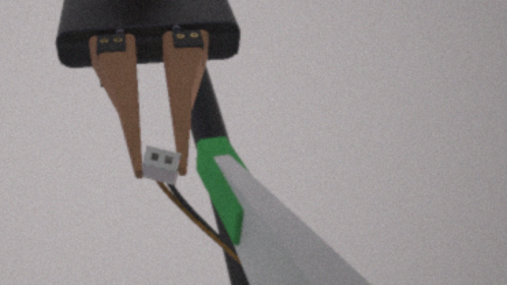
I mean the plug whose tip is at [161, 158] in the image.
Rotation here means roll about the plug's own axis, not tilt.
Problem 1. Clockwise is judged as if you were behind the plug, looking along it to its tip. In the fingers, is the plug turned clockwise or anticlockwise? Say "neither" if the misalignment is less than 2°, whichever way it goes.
anticlockwise
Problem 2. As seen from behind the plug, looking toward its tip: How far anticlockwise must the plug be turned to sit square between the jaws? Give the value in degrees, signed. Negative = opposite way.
-18
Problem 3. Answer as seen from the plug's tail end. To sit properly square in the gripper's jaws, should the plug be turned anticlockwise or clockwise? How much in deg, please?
clockwise, 18°
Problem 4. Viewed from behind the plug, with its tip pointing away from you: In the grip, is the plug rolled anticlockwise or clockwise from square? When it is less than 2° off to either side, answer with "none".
anticlockwise
